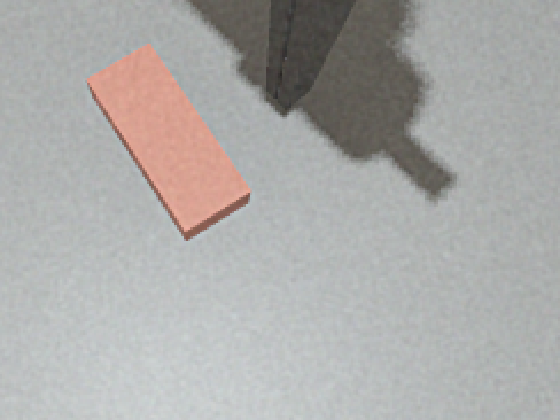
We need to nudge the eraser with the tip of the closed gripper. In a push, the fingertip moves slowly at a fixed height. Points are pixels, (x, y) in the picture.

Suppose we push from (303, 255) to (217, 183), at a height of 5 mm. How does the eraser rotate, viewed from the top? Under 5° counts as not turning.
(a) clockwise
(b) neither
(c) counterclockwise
b
